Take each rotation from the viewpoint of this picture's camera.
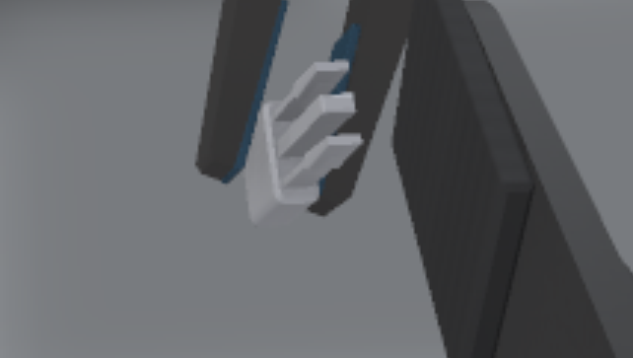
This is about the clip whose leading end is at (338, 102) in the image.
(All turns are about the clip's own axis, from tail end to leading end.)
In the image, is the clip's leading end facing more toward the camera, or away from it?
toward
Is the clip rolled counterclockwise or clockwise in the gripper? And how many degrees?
22° counterclockwise
